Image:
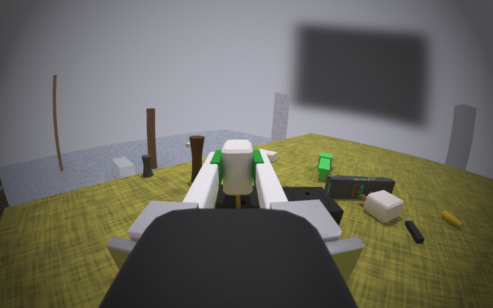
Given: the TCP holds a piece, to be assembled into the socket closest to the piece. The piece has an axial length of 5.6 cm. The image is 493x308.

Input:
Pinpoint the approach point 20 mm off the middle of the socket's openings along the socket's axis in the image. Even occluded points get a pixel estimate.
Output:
(243, 179)

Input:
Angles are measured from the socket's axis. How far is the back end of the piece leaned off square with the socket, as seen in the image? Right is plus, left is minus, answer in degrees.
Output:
-4°

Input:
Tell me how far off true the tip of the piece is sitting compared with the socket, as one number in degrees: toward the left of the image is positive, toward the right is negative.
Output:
-4°

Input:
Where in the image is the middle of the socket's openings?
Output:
(242, 197)

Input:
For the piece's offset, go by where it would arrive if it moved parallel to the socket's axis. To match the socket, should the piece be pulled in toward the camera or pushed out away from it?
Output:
Pushed out

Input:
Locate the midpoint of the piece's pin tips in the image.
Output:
(238, 201)

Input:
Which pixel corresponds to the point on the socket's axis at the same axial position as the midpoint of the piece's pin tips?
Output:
(242, 195)

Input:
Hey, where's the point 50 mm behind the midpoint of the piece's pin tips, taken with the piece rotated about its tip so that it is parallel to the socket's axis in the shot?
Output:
(241, 151)

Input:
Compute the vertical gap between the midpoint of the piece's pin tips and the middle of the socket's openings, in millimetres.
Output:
1.2 mm

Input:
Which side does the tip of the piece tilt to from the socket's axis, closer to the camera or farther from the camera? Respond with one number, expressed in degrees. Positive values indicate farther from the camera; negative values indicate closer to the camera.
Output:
0

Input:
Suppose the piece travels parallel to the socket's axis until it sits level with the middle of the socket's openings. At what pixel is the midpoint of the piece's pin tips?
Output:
(238, 202)
